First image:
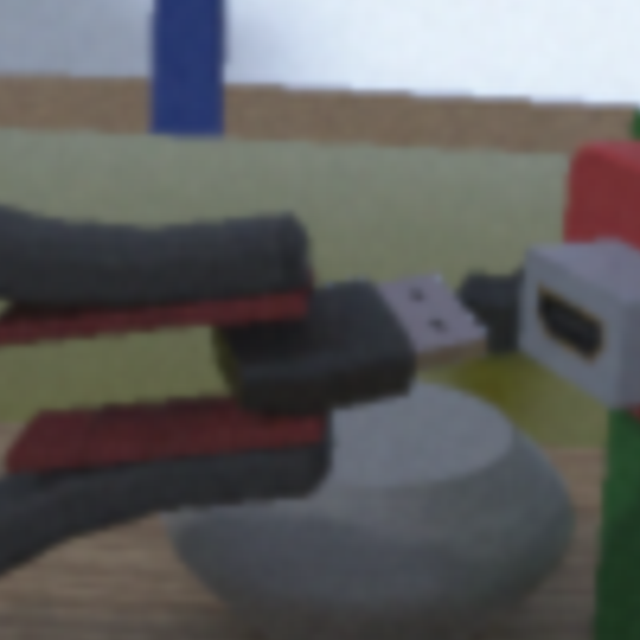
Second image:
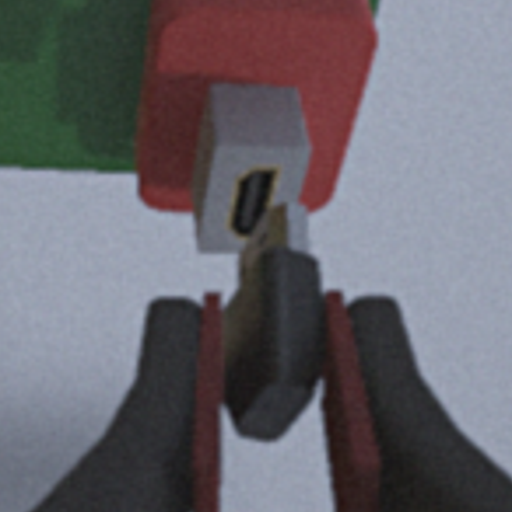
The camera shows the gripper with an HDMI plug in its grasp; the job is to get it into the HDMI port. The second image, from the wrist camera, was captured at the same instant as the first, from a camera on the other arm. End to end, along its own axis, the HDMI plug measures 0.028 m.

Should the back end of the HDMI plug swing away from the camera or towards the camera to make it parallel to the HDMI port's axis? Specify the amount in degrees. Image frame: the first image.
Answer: Towards, 5 deg
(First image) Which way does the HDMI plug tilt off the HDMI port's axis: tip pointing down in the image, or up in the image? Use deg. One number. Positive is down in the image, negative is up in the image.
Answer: -5
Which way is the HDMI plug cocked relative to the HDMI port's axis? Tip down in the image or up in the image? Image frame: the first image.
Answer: Up
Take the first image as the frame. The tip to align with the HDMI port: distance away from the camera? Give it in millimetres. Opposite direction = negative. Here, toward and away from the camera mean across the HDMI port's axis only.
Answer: -5.4
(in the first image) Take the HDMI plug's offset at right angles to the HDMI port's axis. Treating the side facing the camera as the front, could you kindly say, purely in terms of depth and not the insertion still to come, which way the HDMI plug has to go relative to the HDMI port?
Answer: Toward the front
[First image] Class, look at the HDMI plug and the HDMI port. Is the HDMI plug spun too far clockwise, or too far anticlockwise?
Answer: clockwise
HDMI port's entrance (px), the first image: (569, 325)
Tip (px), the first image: (461, 320)
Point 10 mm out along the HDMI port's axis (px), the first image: (493, 334)
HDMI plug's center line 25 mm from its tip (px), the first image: (255, 361)
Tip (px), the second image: (267, 236)
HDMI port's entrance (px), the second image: (251, 203)
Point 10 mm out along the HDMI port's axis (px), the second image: (259, 258)
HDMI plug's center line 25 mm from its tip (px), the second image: (273, 391)
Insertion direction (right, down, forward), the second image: [-0.10, -0.60, 0.79]
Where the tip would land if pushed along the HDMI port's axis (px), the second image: (258, 175)
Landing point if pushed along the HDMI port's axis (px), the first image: (544, 310)
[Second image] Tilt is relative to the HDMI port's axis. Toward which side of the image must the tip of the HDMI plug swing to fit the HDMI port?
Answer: Left
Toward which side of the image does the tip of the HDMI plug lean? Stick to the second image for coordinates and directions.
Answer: Right
